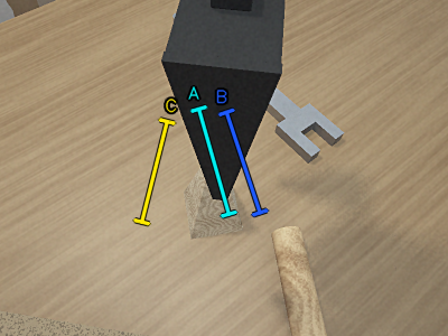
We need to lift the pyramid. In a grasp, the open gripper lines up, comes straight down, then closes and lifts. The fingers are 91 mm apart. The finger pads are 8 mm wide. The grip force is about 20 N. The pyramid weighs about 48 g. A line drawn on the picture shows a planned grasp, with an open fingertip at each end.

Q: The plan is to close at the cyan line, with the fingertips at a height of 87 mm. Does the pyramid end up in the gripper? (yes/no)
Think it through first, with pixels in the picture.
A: Open fingertips: (198, 109) and (228, 214)
Way in: clear.
The fingers overlap it by 11 mm from their tips.
Width at the pads: 7 mm
Once gripped, the pads press on it about 15° from head-on.
Weight: about 48 g
Center of mass: (212, 198), 0 mm horizontally from the middle of where it's gripped
The pads can hold that.
Answer: yes
